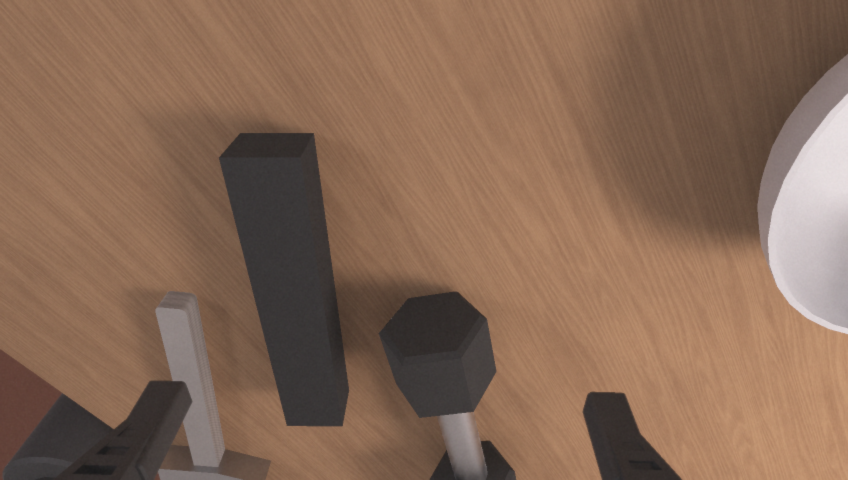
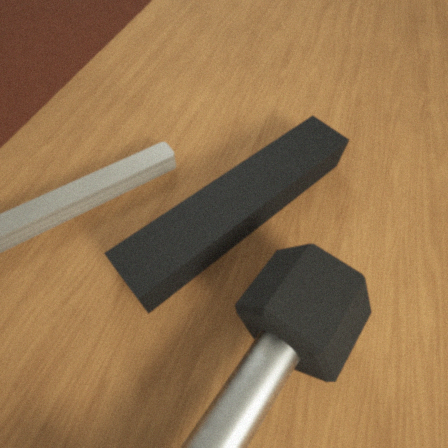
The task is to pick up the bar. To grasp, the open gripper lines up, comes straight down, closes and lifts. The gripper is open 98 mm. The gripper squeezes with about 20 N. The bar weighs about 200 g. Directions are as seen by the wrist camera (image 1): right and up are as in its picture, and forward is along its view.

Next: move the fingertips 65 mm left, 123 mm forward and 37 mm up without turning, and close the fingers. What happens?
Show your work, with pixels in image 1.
Open fingertips: (173, 242) and (371, 246)
Their height above the table: 37 mm
Way in: clear.
Between the pads: nothing. They close 6 mm short of it.
Answer: The fingers miss it, and close on air.

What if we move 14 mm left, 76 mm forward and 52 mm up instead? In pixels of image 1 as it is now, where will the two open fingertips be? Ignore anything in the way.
(243, 205) and (487, 210)

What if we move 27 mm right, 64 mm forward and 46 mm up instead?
(341, 218) and (602, 224)

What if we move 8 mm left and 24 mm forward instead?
(200, 366) and (530, 375)

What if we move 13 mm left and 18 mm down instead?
(140, 462) and (533, 473)
